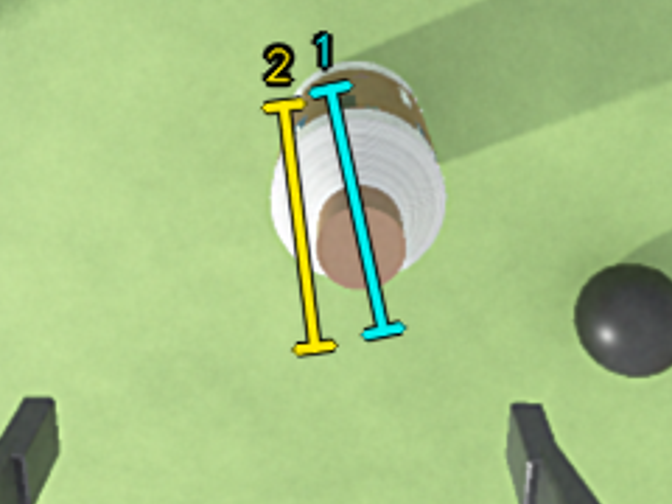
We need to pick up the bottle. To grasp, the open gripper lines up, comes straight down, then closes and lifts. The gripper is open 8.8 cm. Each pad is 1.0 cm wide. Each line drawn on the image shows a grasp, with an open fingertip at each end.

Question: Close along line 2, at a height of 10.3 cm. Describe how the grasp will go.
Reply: It slips out as the fingers close.
